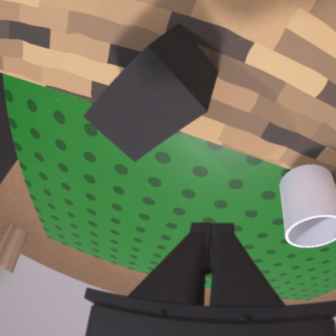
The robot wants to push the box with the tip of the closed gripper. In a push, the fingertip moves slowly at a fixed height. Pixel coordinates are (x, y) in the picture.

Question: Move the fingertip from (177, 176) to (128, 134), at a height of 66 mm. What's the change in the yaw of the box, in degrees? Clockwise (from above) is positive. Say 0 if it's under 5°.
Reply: 26
